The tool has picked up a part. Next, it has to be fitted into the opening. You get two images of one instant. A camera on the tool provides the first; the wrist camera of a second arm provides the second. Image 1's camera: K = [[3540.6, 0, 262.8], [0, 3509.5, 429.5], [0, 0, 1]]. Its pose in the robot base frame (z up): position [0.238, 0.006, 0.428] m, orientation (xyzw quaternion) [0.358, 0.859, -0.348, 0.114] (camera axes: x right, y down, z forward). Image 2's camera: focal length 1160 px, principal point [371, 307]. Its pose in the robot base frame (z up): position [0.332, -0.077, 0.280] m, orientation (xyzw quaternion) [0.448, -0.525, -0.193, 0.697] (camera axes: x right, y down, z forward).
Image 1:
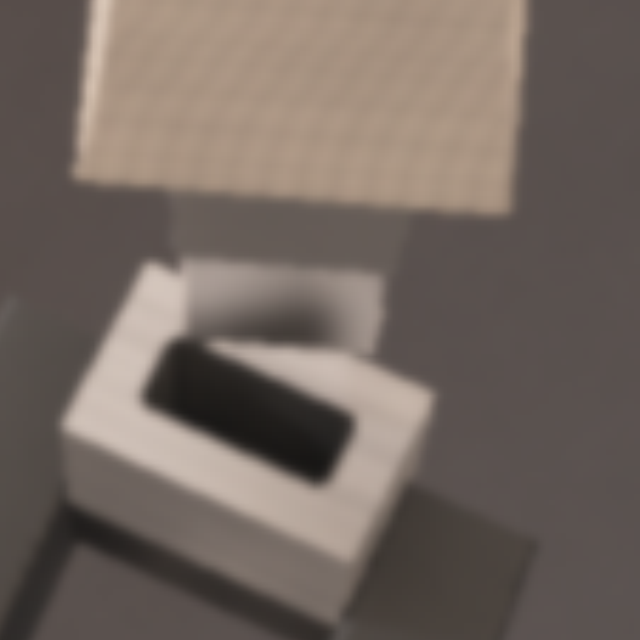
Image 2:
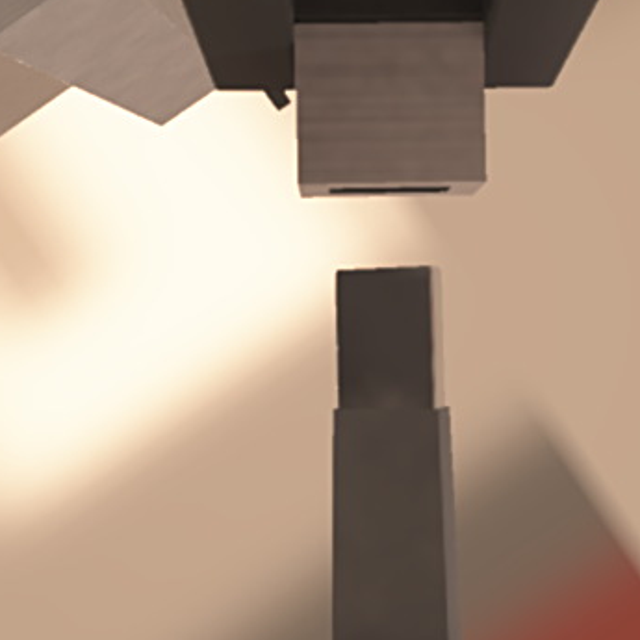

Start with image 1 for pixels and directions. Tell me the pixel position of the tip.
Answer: [280, 318]
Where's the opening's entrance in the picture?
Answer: [248, 410]
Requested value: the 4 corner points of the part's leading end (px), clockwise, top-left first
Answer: [191, 282], [374, 296], [370, 355], [186, 340]
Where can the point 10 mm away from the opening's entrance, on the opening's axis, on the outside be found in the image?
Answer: [252, 357]
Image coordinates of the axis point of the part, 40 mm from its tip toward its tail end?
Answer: [306, 38]
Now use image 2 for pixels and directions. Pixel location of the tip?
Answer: [387, 268]
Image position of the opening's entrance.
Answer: [389, 190]
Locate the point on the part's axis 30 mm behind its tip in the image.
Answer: [394, 551]
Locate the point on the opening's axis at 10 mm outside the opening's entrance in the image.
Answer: [391, 286]
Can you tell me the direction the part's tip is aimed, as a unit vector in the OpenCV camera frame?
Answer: [-0.02, -1.00, 0.02]
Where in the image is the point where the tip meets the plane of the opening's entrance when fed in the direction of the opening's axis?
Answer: [386, 194]
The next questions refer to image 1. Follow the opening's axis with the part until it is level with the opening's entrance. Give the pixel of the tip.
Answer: [276, 361]
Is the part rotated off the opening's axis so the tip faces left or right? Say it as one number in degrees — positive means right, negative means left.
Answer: 0
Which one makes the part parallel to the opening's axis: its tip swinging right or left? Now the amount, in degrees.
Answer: 0°
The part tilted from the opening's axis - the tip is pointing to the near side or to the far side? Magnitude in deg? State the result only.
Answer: 0°
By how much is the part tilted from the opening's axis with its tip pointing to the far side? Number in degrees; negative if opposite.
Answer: 0
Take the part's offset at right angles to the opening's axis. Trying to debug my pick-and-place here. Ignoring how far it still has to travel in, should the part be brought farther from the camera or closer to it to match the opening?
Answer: Closer
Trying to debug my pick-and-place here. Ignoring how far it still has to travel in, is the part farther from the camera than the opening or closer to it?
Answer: Farther
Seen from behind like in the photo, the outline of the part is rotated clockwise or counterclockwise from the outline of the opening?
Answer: counterclockwise
